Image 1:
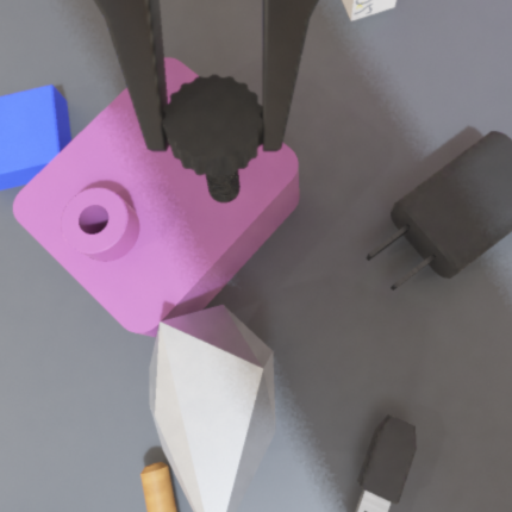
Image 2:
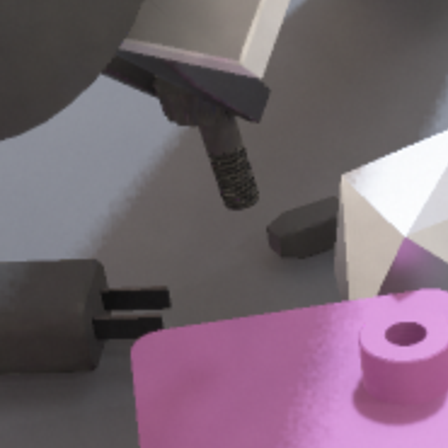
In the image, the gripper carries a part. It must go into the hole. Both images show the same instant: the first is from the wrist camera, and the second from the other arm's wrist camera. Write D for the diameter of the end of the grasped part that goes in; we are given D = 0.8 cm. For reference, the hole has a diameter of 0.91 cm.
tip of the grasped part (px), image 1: (224, 189)
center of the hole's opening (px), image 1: (93, 219)
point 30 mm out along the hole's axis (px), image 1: (42, 182)
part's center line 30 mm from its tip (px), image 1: (213, 119)
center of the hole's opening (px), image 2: (405, 333)
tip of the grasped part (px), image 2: (242, 201)
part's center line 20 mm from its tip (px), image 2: (216, 120)
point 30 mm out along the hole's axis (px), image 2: (397, 211)
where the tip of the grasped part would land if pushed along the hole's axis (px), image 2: (253, 278)
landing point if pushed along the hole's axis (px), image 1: (235, 213)

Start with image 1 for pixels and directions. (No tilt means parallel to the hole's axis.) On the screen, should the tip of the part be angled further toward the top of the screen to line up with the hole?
Yes

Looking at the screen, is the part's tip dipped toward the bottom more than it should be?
Yes

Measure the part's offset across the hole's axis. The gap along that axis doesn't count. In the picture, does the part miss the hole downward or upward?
It misses upward in the picture.

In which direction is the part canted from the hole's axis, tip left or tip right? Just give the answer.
left
